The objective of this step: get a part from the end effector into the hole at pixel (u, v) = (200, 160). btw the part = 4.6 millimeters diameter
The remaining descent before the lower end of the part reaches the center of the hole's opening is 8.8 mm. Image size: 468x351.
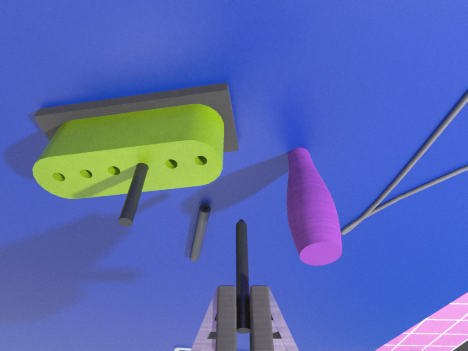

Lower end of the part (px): [241, 219]
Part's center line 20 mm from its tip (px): [242, 261]
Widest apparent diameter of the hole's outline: 13 px
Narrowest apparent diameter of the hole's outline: 9 px
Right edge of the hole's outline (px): [207, 160]
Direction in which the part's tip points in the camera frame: [0.00, -0.69, 0.73]
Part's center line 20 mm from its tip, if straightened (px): [242, 261]
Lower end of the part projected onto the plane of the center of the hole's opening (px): [240, 204]
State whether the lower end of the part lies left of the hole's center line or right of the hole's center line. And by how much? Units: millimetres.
Right, 17.2 mm
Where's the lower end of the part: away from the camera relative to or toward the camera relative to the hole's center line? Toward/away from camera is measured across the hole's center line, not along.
Away
